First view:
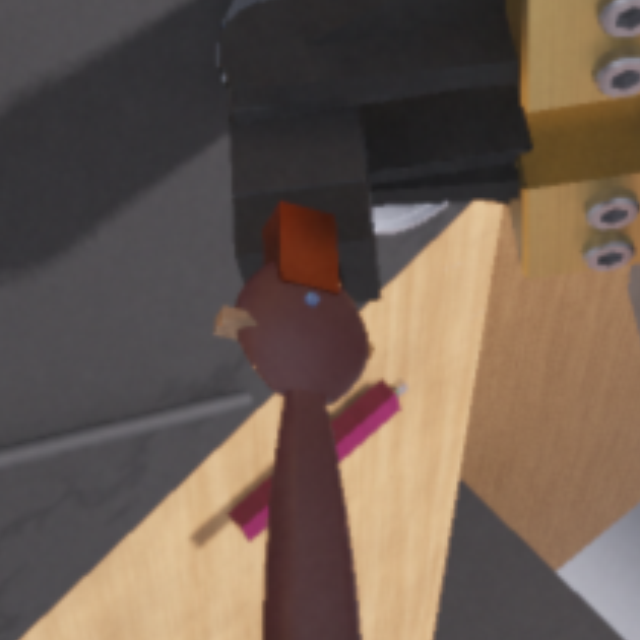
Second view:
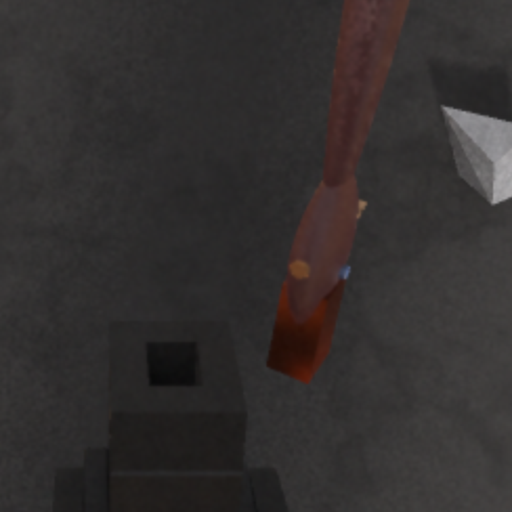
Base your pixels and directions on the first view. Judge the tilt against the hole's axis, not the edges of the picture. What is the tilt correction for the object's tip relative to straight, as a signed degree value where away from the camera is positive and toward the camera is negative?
-5°

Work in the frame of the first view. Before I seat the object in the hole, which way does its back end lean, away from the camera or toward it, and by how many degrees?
Toward the camera, by 5 degrees.

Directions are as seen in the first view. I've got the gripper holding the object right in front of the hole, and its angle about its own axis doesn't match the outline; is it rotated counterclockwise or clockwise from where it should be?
It's rotated 31° clockwise from where it should be.

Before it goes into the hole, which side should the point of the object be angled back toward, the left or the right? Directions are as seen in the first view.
It should be angled back toward the left.

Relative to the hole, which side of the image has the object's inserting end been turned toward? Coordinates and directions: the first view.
Right

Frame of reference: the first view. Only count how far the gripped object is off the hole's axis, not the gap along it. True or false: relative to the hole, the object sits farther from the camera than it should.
False

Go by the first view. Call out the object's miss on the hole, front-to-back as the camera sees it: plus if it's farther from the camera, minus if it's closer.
-10.4 mm

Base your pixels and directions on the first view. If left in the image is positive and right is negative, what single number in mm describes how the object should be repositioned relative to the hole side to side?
-0.6 mm

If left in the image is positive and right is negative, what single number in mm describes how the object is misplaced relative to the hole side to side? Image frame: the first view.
+0.6 mm

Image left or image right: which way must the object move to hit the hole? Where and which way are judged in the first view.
Image right
